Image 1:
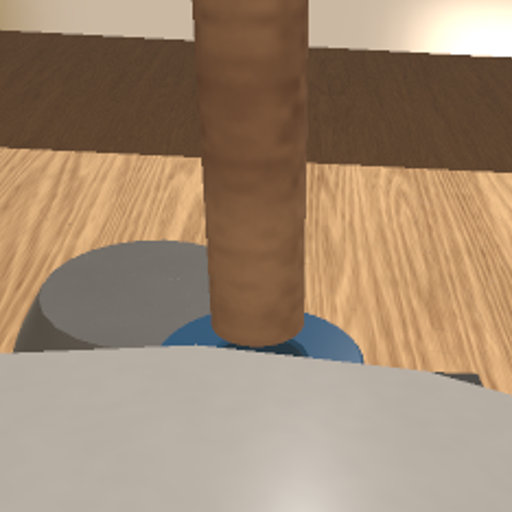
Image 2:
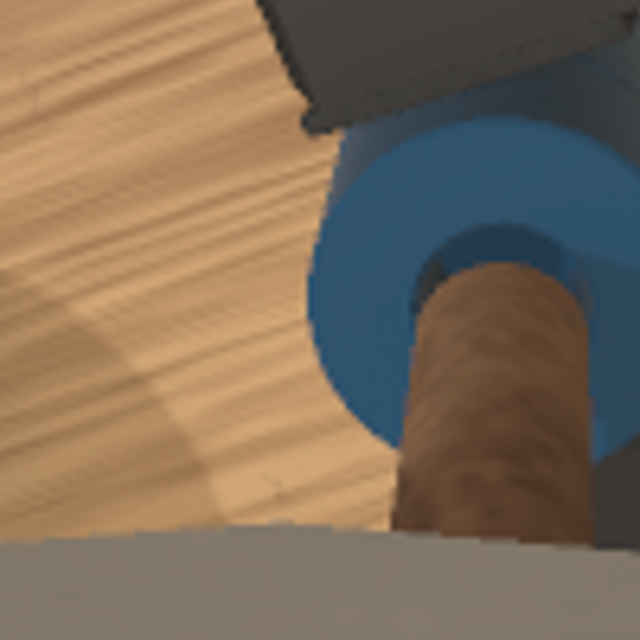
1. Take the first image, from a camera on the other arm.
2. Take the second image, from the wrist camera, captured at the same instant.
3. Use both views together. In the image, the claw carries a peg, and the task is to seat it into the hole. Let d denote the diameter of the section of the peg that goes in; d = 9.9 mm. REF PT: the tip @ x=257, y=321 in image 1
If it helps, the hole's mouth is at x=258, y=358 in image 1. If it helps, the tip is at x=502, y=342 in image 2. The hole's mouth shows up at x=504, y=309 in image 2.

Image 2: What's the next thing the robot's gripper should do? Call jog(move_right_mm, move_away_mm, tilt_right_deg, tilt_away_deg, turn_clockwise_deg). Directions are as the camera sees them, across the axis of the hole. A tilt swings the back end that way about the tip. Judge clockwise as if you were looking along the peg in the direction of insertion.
jog(0.1, 0.0, 0, 0, 0)
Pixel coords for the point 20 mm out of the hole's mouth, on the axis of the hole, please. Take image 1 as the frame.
x=254, y=186
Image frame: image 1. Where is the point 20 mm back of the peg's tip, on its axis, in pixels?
x=253, y=137
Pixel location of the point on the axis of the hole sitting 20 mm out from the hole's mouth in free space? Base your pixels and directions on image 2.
x=497, y=466
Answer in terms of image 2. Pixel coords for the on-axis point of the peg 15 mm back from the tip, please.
x=495, y=464
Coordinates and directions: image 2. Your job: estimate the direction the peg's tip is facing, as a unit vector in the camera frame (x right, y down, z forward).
[-0.01, -0.46, 0.89]
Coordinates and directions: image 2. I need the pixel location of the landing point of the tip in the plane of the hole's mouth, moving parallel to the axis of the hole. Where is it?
x=504, y=309
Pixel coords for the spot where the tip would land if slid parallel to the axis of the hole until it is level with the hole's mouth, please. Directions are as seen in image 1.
x=258, y=358
